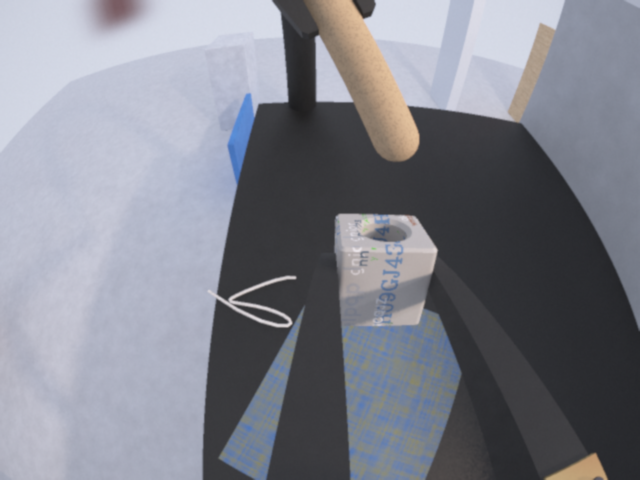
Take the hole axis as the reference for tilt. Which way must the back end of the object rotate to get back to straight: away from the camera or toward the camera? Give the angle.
Toward the camera, 3°
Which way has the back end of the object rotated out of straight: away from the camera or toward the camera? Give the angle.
Away from the camera, 3°
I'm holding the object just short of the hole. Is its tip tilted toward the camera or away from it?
Toward the camera.
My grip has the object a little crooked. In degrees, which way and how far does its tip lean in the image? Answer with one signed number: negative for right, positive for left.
-28°
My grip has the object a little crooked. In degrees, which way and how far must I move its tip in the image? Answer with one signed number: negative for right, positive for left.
28°
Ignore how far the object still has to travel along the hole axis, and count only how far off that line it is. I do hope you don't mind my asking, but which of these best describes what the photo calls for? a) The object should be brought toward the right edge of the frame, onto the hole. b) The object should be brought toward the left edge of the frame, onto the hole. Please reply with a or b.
b
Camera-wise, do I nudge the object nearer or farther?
nearer
